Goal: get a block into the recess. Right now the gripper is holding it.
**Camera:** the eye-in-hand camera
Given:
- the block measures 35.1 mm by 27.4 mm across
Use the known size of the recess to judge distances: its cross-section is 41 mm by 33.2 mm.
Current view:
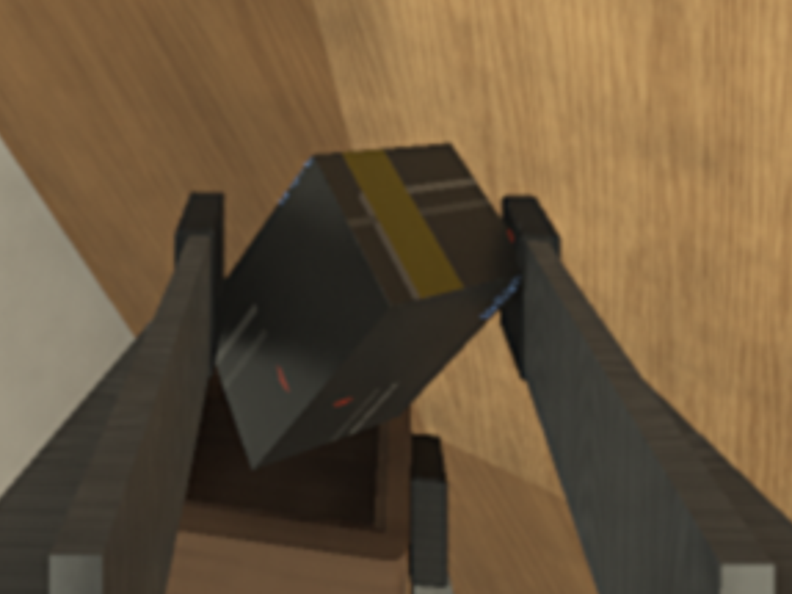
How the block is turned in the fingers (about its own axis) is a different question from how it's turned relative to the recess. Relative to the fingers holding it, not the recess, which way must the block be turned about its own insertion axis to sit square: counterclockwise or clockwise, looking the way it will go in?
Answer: Clockwise
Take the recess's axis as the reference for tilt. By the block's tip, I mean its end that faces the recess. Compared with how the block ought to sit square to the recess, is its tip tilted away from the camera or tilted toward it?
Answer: Away from the camera
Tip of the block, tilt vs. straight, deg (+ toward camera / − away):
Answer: -5°
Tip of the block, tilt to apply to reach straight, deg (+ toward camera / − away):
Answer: 5°
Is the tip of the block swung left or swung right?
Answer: It's swung left.
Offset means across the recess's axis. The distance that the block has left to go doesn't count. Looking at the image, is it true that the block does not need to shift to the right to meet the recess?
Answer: Yes
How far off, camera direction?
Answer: 1.3 mm too far from the camera.
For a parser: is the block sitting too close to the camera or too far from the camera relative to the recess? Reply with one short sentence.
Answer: It is too far from the camera.
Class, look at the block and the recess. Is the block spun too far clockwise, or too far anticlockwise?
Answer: anticlockwise
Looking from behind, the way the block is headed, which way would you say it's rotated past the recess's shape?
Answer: Counterclockwise.
